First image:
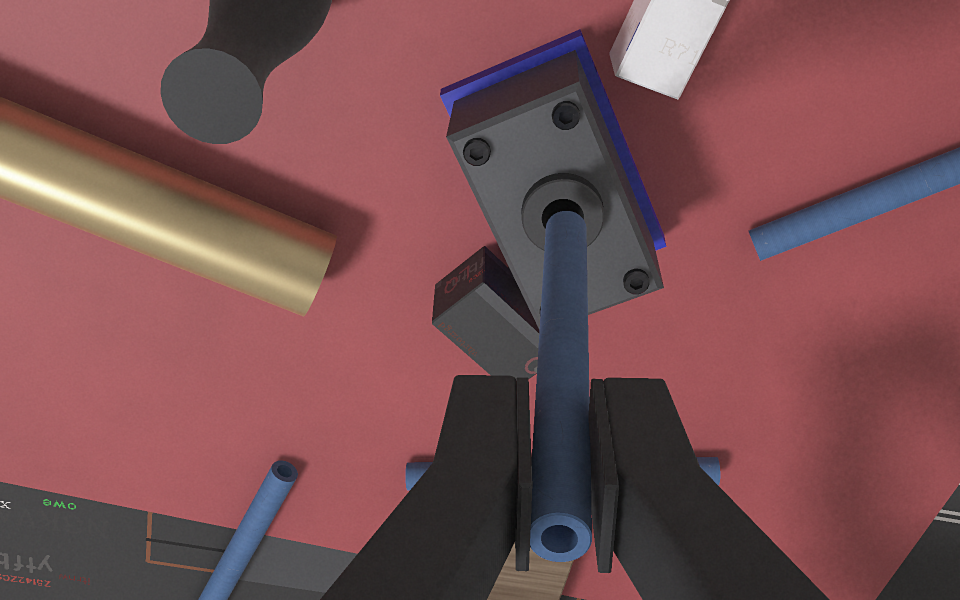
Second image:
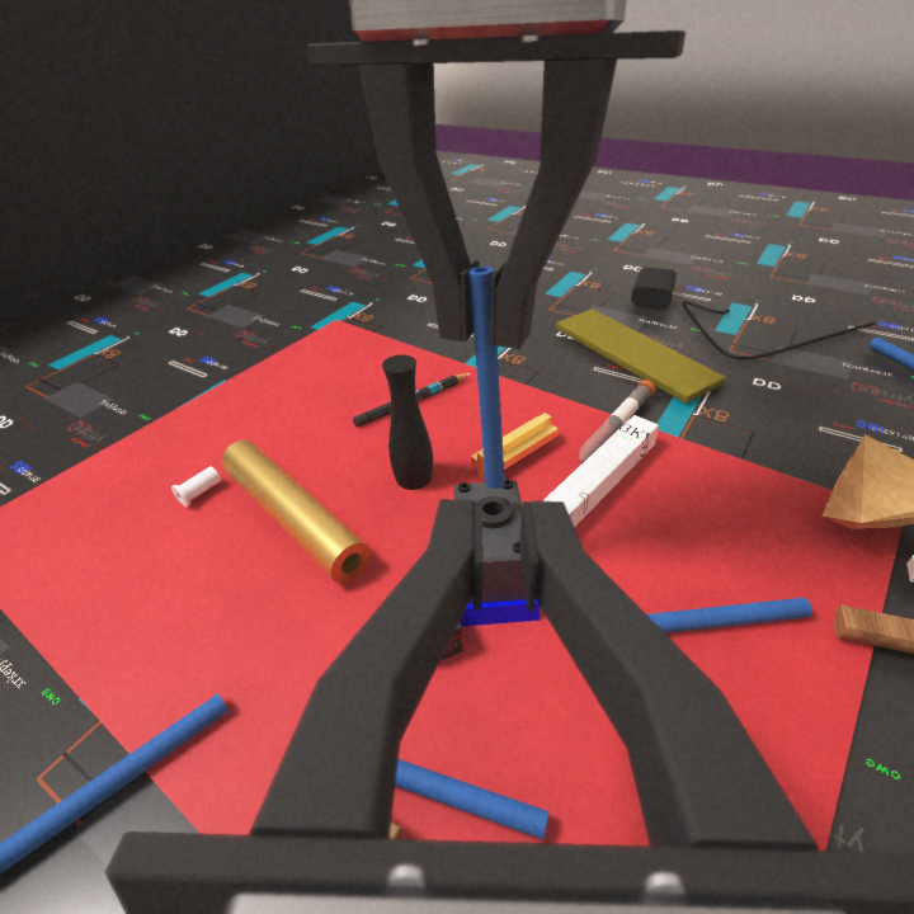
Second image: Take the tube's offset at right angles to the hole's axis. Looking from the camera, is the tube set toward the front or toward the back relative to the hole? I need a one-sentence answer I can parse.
It is set toward the back.

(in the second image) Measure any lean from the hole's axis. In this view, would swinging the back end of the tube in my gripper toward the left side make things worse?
Yes

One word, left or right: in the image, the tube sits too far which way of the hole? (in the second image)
right
